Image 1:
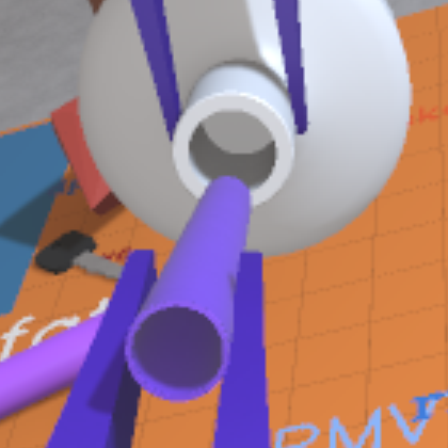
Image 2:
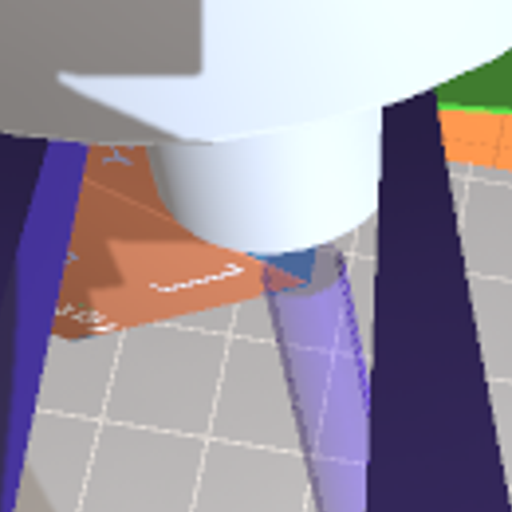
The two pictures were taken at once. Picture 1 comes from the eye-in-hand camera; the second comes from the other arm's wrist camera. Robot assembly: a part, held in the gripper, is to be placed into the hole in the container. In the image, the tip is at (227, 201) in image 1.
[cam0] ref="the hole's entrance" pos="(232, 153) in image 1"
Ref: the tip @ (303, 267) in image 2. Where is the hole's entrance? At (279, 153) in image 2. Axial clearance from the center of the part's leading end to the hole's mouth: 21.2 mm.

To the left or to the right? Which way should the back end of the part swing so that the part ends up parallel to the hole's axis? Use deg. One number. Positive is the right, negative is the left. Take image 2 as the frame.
-1.7
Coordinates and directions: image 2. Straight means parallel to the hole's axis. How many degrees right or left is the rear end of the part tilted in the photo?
1.7° right.
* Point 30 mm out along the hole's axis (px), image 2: (312, 342)
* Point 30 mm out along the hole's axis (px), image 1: (221, 199)
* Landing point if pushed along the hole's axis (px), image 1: (234, 168)
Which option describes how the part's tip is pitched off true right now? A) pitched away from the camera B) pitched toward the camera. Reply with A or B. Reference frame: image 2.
A
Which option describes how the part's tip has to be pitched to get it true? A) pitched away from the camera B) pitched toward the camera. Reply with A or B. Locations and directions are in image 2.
B
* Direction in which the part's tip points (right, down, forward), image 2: [-0.11, -0.80, -0.59]
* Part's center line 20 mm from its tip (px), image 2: (332, 405)
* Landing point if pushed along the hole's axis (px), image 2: (279, 128)
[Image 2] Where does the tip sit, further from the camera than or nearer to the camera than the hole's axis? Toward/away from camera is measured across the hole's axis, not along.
Further
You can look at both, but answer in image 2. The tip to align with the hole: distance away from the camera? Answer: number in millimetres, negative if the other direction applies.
-2.9
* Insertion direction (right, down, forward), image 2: [-0.05, -0.68, -0.73]
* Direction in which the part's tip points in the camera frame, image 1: [-0.05, -0.19, 0.98]
